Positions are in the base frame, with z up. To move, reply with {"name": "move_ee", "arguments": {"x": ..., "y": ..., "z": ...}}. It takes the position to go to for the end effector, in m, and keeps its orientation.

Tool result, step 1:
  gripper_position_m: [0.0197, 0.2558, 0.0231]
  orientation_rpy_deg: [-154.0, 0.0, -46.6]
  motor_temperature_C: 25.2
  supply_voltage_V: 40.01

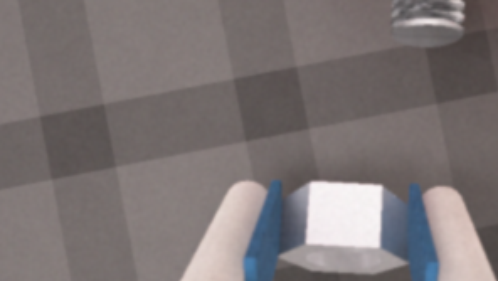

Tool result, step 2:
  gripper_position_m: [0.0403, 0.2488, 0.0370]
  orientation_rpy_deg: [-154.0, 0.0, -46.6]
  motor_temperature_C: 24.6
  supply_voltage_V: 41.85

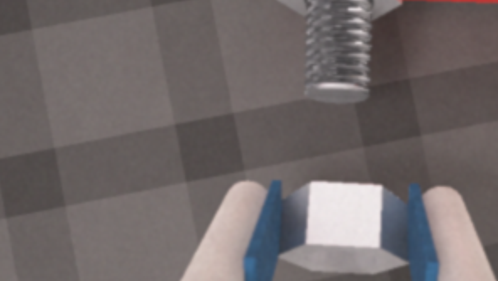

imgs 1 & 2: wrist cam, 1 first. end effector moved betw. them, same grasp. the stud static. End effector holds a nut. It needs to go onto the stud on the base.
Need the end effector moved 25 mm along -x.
{"name": "move_ee", "arguments": {"x": 0.0153, "y": 0.2488, "z": 0.0370}}
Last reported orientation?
[-154.0, 0.0, -46.6]
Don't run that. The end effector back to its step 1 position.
{"name": "move_ee", "arguments": {"x": 0.0197, "y": 0.2558, "z": 0.0231}}
